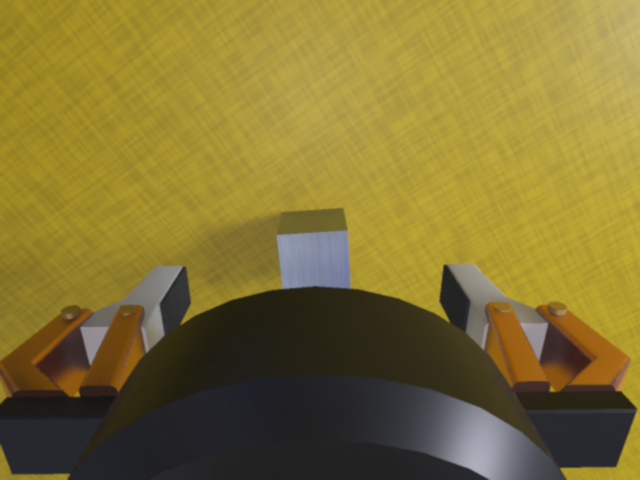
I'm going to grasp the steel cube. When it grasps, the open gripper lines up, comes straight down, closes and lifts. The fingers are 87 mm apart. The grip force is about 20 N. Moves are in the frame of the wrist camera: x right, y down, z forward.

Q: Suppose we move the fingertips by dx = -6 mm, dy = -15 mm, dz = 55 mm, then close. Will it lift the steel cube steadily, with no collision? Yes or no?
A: Yes

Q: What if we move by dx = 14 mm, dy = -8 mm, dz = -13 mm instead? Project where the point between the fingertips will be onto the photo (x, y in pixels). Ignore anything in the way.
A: [361, 263]

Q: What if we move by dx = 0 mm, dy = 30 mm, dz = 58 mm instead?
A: [316, 333]

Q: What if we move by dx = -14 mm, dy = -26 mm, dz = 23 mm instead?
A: [279, 213]

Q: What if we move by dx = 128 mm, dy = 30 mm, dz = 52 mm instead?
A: [591, 336]

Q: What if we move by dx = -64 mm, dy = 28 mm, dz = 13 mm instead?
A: [145, 353]

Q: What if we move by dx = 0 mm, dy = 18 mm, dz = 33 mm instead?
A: [316, 319]

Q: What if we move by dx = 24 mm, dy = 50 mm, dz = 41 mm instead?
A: [369, 387]
